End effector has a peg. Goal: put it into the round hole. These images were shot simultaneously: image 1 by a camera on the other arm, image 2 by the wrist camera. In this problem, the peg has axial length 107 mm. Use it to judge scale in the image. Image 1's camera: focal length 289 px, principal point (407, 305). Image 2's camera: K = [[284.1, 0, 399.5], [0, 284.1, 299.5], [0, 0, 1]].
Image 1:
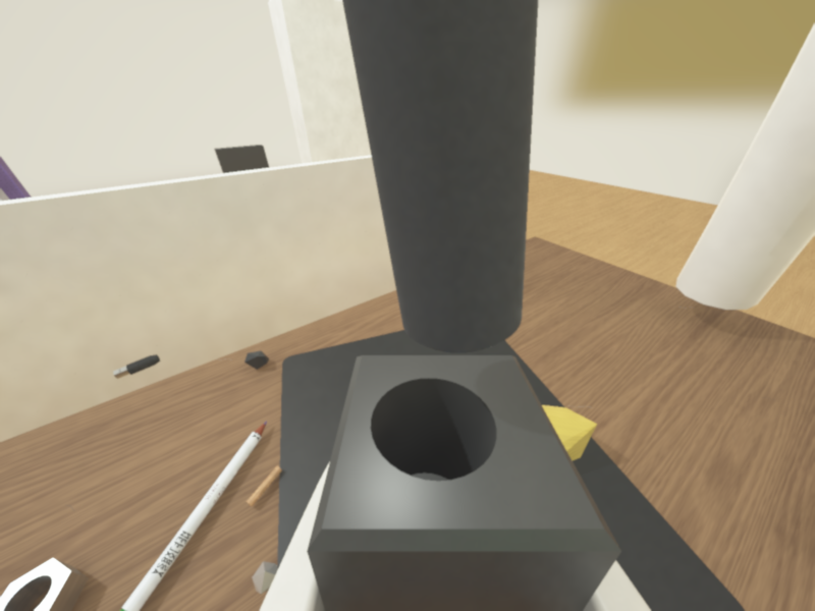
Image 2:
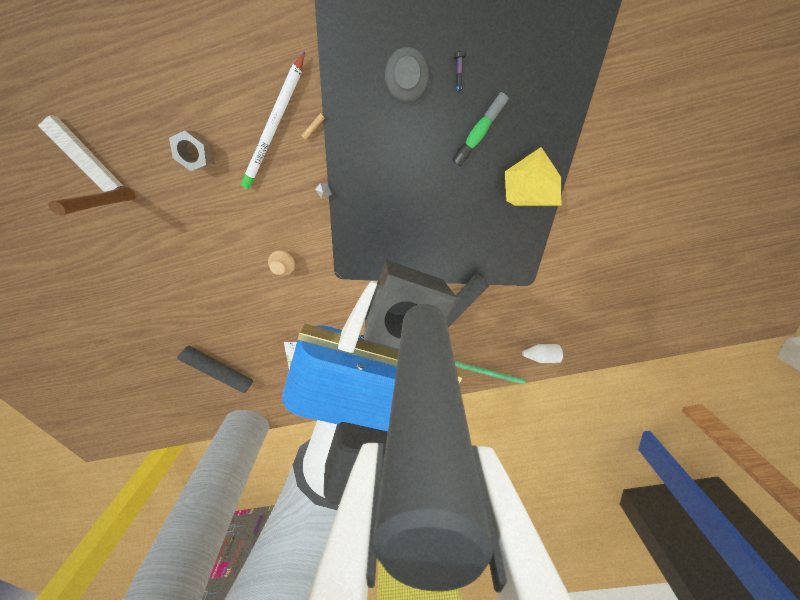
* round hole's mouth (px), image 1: (432, 419)
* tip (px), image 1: (460, 322)
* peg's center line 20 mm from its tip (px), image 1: (453, 225)
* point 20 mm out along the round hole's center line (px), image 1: (437, 337)
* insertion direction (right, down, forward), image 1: [0.00, 0.89, 0.45]
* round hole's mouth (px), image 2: (405, 320)
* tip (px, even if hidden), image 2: (424, 322)
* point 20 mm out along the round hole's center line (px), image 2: (409, 336)
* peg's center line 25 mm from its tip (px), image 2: (425, 345)
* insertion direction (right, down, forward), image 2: [-0.09, -0.36, 0.93]
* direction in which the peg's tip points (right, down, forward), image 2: [0.07, -0.35, 0.93]
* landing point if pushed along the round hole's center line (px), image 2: (419, 309)
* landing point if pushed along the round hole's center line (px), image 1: (454, 387)
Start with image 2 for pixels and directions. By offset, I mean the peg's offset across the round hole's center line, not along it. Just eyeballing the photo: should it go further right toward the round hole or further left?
It should go further left.
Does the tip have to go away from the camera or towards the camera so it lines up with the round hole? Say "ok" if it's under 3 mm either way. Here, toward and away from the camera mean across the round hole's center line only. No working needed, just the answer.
away
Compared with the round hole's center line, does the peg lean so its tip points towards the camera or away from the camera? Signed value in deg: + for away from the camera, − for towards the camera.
3
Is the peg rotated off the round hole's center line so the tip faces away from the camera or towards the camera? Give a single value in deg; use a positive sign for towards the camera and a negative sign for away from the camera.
-3
